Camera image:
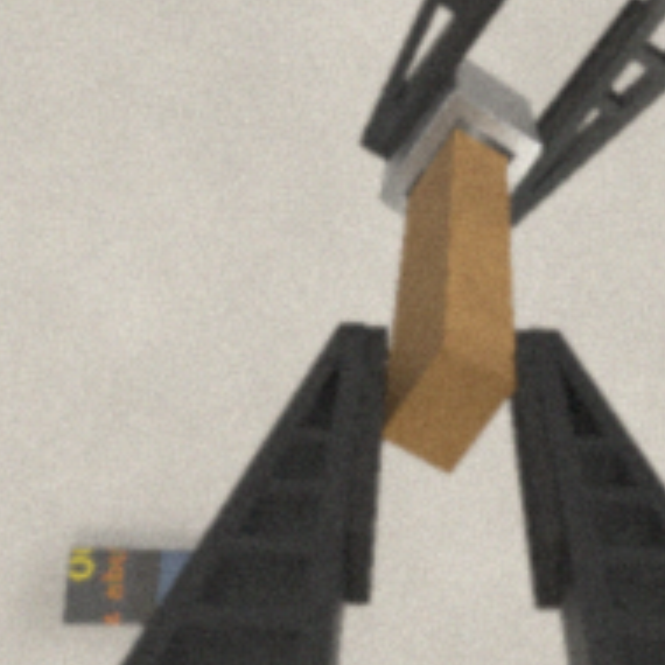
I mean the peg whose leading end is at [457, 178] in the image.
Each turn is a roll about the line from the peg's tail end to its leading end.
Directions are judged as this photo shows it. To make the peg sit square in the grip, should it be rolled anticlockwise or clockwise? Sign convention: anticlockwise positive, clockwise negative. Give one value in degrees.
30
